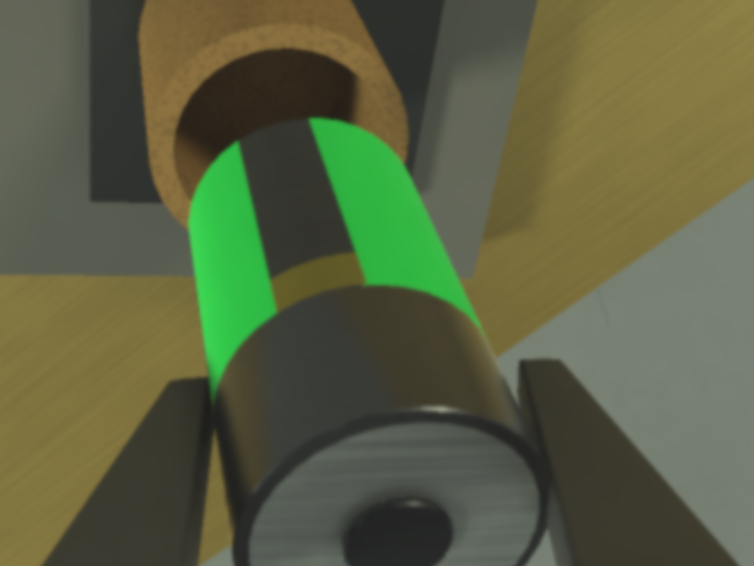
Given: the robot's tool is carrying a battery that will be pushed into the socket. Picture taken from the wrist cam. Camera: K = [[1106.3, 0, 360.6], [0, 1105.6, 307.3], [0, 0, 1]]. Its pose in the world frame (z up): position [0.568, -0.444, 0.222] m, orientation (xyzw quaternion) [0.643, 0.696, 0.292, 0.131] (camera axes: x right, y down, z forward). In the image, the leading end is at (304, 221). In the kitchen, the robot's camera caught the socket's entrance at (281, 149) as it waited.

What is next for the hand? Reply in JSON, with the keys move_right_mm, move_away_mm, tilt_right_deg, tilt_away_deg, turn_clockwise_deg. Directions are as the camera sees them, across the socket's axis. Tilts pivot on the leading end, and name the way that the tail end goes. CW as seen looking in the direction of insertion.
{"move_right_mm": -0.2, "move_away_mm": 0.0, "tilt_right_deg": 0, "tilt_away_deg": 0, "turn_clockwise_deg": 0}
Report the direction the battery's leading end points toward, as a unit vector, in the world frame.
[0.00, 0.00, -1.00]
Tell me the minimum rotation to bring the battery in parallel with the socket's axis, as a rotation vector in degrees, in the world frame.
[0, 0, 0]
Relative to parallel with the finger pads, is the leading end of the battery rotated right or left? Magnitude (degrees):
left, 9°
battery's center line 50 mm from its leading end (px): (374, 460)
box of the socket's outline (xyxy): [173, 48, 385, 239]
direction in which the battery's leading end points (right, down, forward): [-0.19, -0.58, 0.79]
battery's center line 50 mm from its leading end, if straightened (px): (374, 458)
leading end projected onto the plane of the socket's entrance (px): (282, 148)
